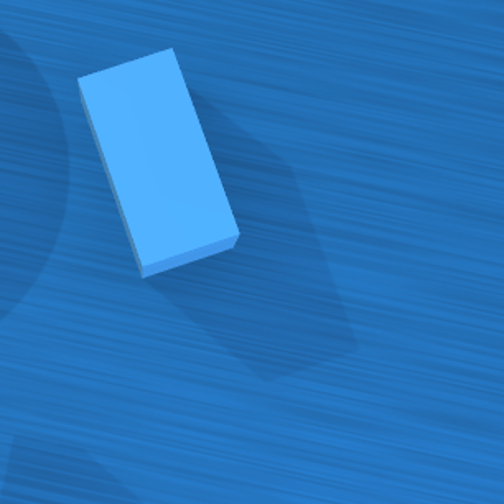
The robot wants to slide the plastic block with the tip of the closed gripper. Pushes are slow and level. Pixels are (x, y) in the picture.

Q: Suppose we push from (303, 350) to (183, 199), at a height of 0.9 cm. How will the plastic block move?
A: It slides along with almost no turn.
